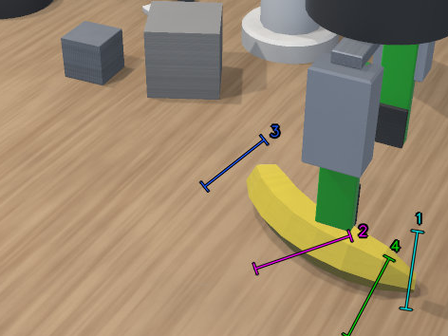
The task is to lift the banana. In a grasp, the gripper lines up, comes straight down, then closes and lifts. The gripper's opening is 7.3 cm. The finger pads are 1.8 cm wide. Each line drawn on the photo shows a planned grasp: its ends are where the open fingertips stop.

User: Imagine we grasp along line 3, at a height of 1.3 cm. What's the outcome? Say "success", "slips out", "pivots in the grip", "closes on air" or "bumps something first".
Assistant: closes on air
